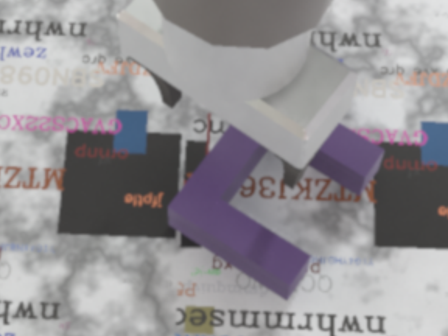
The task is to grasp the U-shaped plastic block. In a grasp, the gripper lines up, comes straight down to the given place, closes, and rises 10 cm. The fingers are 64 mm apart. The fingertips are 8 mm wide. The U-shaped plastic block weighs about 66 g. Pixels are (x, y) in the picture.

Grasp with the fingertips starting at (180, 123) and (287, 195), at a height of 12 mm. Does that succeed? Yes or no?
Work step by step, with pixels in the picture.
Way in: clear.
The fingers overlap it by 11 mm from their tips.
Width at the pads: 17 mm
Once gripped, the pads press on it head-on.
Weight: about 66 g
Center of mass: (264, 180), 18 mm horizontally from the middle of where it's gripped
The pads can hold that.
Answer: Yes
